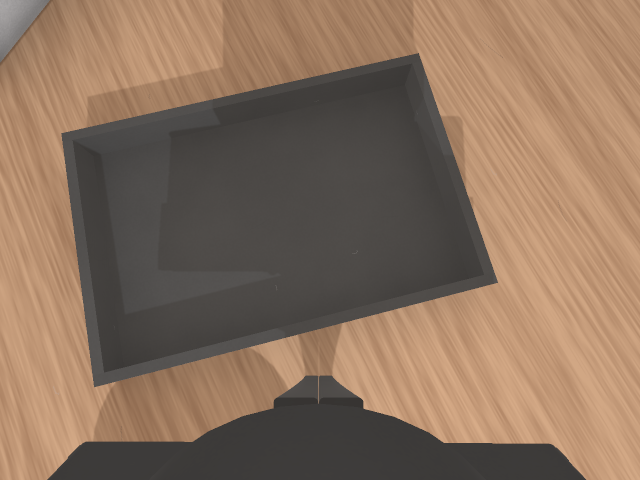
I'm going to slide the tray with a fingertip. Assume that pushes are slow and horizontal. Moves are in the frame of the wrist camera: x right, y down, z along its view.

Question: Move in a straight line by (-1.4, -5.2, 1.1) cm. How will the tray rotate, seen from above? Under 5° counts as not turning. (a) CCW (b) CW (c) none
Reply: c

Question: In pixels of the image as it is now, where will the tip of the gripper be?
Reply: (283, 247)

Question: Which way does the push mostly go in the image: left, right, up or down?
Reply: up

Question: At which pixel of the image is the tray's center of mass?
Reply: (274, 214)
